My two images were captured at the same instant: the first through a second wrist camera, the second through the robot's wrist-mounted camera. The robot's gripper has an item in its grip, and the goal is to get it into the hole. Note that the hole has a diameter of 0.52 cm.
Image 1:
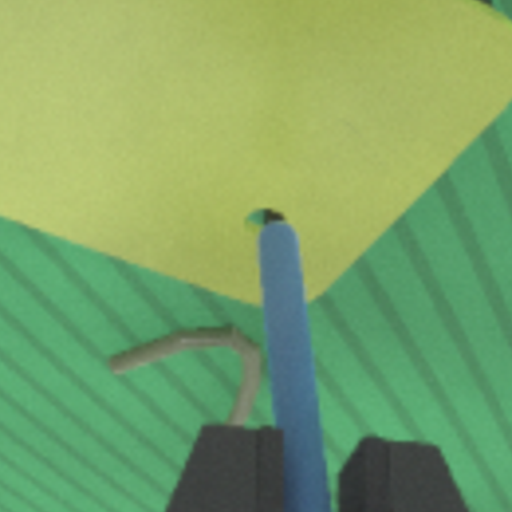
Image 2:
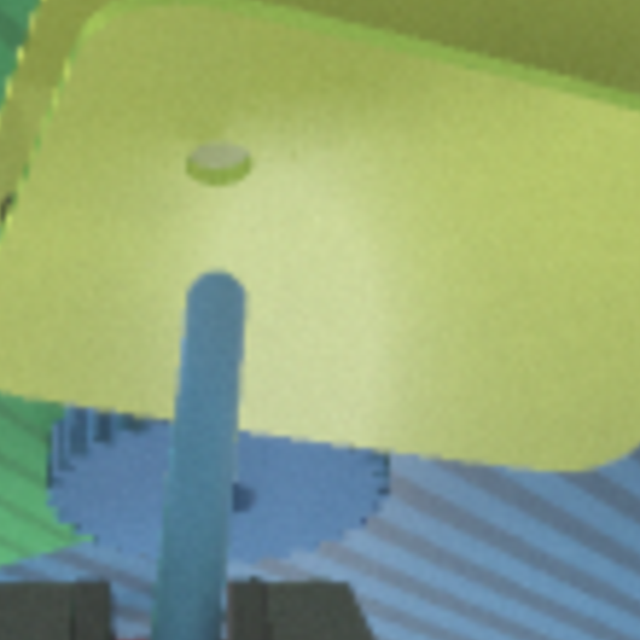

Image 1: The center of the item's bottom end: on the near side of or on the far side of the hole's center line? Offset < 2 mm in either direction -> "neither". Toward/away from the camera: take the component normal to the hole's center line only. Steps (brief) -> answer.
Image 1: tip at (276, 225), hole at (265, 223)
Image 2: tip at (218, 276), hole at (219, 164)
Let g be the gap along the axis, d the offset away from image 1's camera, and s the offset to the right in image 1
s ≈ 1.2 mm
In image 1 it looks 0.3 mm out along the axis: 0.75 g + 0.66 d = 0.3
In image 2 it looks 8.6 mm out along the axis: 0.78 g - 0.62 d + 0.08 s = 8.6
Solving: g = 5.9 mm, d = -6.3 mm
Answer: Near side
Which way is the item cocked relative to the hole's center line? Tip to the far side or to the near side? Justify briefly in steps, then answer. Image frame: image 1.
If it were straight, the item would be seen about 49° from end-on
It's seen about 52° from end-on
Its rear end leans 52 - 49 = 3° to the far side, so its tip points to the near side
Answer: Near side
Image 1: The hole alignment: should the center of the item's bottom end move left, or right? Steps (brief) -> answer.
Tip at (276, 225), hole at (265, 223)
Gap along the axis ≈ 5.9 mm
Pushed straight in, it lands at (276, 188)
Its miss has a component of 10.3 px right
Scale that way ≈ 8.33 px/mm
Offset = 10.3 / 8.33 = 1.2 mm
Answer: Left
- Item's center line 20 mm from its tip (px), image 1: (292, 379)
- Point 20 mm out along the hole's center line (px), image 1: (263, 360)
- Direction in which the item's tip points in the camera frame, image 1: [-0.08, -0.74, 0.67]
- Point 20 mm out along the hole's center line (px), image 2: (227, 393)
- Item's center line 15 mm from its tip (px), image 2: (203, 446)
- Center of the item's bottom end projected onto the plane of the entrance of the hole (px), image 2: (216, 215)
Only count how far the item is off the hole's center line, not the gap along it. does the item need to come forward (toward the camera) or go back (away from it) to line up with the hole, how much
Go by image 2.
forward, 6.4 mm
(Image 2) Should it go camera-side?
Yes.
